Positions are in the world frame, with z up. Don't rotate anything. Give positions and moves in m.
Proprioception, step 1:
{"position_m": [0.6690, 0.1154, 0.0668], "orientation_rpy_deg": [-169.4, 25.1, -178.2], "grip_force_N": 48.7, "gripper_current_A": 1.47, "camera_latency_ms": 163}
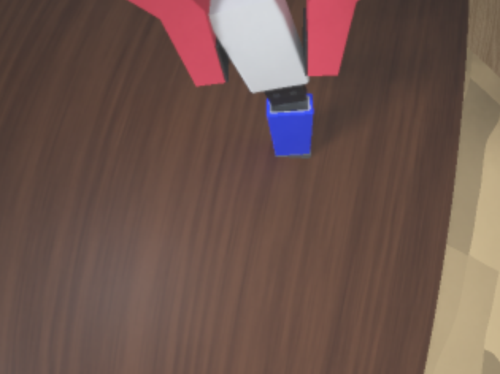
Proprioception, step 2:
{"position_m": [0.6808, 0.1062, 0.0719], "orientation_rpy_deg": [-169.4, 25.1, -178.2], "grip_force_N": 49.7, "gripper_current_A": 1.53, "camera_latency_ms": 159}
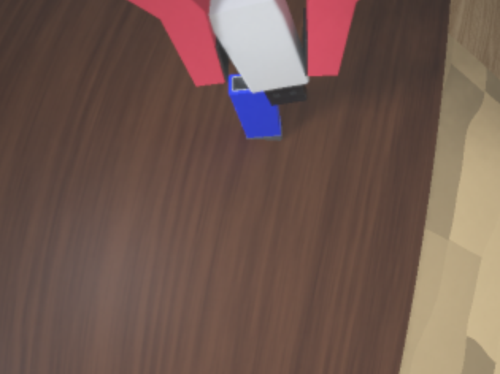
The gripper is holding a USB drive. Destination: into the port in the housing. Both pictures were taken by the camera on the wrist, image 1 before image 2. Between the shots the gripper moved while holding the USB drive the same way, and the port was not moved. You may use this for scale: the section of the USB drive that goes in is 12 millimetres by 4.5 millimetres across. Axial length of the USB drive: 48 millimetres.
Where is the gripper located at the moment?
[0.6808, 0.1062, 0.0719]

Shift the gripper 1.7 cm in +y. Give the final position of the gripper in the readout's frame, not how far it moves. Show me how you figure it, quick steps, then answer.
Now at [0.6808, 0.1062, 0.0719]
Move by [0.0000, 0.0170, 0.0000]
x: 0.6808 + 0.0000 = 0.6808
y: 0.1062 + 0.0170 = 0.1232
z: 0.0719 + 0.0000 = 0.0719
Answer: [0.6808, 0.1232, 0.0719]
